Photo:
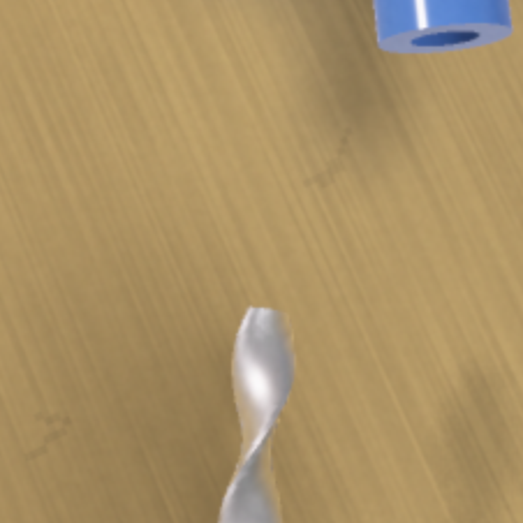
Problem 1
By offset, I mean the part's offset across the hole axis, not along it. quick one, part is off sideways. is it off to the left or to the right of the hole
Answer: to the left
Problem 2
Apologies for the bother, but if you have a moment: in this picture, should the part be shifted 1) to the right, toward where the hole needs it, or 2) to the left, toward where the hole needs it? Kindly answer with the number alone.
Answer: 1
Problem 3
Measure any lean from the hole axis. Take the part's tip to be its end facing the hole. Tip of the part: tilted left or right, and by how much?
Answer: Right by 10°
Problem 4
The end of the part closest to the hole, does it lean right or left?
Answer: It leans right.
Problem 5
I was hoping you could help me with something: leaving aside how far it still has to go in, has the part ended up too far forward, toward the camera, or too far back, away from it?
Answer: back
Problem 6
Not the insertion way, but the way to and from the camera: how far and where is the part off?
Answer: 5.3 mm too far from the camera
